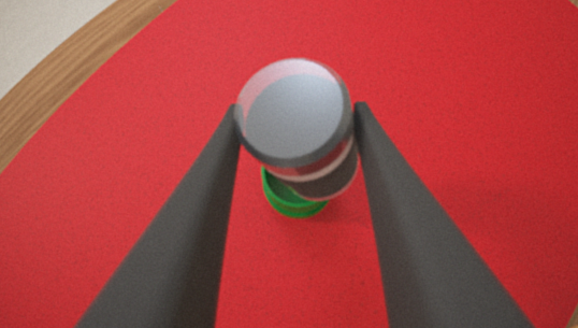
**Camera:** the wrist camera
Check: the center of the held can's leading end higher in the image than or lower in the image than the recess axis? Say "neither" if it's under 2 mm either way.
lower
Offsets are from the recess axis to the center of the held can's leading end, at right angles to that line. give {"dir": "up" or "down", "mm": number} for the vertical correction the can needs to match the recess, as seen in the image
{"dir": "up", "mm": 4}
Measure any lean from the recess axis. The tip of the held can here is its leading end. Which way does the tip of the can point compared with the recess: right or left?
Right
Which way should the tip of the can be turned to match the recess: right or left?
Left
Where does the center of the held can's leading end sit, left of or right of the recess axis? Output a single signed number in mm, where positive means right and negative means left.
+9
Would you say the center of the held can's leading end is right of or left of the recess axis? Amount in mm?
9 mm right
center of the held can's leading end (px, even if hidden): (319, 162)
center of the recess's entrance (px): (298, 170)
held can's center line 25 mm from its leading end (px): (308, 143)
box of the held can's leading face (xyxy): [286, 130, 353, 196]
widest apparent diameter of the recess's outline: 68 px
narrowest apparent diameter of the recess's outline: 65 px
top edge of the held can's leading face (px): (318, 130)
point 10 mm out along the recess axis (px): (298, 164)
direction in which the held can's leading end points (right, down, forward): [0.22, 0.42, 0.88]
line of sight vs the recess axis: 14°
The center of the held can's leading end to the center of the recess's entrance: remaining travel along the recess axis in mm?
Unclear from nearly end-on: about 13 to 31 mm. A look from the side would settle it.
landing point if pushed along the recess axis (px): (316, 178)
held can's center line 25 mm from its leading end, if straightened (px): (323, 143)
